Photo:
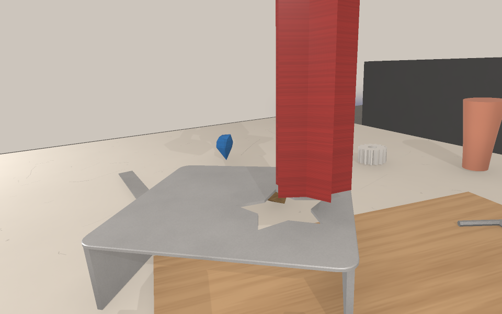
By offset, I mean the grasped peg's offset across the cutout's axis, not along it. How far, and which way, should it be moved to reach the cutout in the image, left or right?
15 mm left
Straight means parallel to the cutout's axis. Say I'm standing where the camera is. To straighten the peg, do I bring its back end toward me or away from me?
Toward
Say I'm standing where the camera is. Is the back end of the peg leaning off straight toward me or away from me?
Away
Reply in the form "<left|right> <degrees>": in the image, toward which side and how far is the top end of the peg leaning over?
right 2
